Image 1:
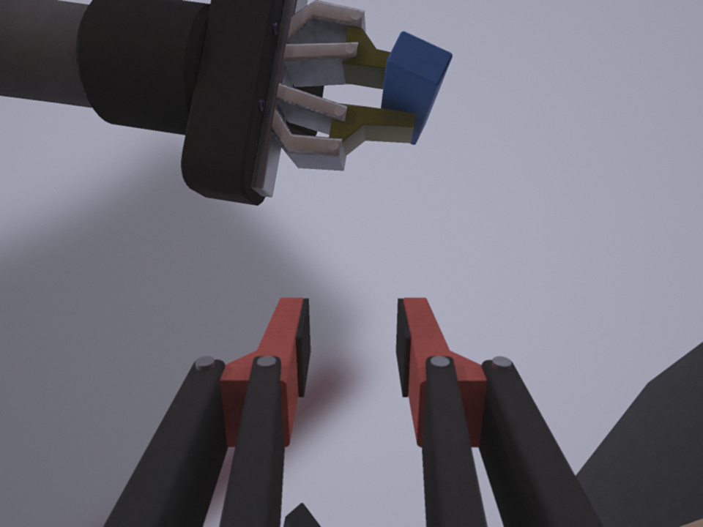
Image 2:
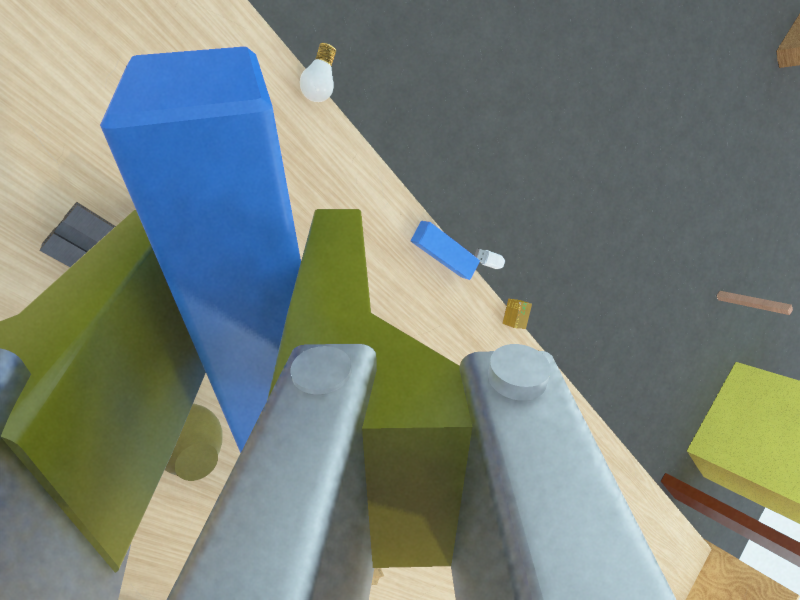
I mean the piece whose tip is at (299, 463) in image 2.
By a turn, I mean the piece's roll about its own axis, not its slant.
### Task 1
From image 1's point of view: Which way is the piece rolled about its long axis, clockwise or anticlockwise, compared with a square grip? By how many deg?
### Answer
Clockwise, 16.3°
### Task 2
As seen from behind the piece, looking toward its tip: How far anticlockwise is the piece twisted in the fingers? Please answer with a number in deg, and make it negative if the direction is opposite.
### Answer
16.3
